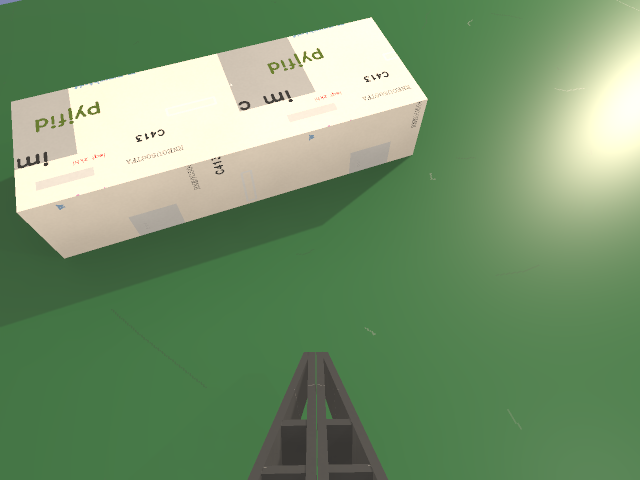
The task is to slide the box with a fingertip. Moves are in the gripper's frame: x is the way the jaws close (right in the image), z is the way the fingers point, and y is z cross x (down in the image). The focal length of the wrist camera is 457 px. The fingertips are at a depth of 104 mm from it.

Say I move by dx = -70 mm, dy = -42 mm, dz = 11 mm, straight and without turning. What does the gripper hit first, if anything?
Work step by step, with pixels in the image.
Path of the gripper's tip: (315, 369) to (0, 182)
Height above the table: 21 mm to 44 mm
Nothing is in the way.
Answer: Nothing

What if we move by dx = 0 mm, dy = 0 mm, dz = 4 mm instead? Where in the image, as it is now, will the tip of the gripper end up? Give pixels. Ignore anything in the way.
(315, 360)
